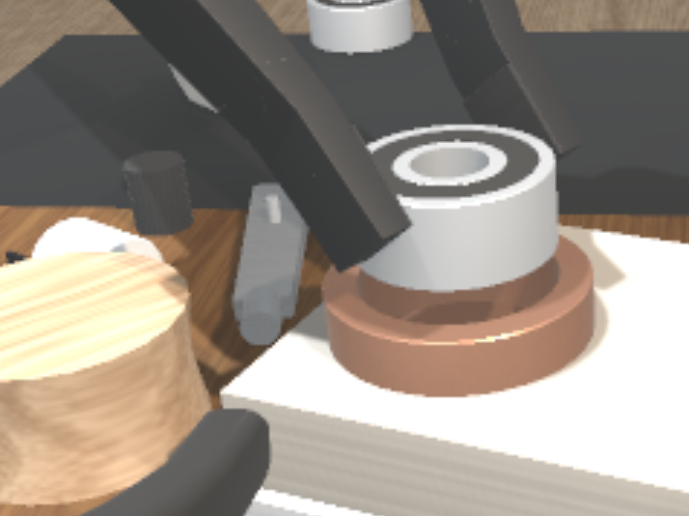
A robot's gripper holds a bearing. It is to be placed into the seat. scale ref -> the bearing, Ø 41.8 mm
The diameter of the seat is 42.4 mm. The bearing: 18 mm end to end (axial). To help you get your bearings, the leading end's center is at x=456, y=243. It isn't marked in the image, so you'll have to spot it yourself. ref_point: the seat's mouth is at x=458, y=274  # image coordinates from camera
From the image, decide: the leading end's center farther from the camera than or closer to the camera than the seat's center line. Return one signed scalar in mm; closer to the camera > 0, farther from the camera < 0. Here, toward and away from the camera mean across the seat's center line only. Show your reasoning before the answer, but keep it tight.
Leading end at x=456, y=243, seat at x=458, y=274
Gap along the axis ≈ 7.3 mm
Pushed straight in, it lands at x=458, y=274
Its miss has a component of 0.2 px closer to the camera
Scale that way ≈ 2.2 px/mm
Offset = 0.2 / 2.2 = 0.1 mm
Answer: 0.1
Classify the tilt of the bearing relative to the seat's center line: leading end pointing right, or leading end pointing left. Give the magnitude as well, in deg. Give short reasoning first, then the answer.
Leading end at x=456, y=243
10 mm back along its center line: x=452, y=198
If it were straight, that would be at x=452, y=198
The difference has a component of 0.2 px left
At about 4.99 px/mm, that's 0.2 / 4.99 = 0.0 mm
Its back end leans asin(0.0 / 10) = 0° that way
Answer: 0°
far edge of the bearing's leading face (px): x=453, y=201
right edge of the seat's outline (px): x=559, y=267
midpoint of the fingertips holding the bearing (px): x=466, y=205
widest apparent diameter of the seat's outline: 204 px
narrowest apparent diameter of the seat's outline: 93 px
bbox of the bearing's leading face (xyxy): [354, 201, 558, 290]
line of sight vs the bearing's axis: 64°
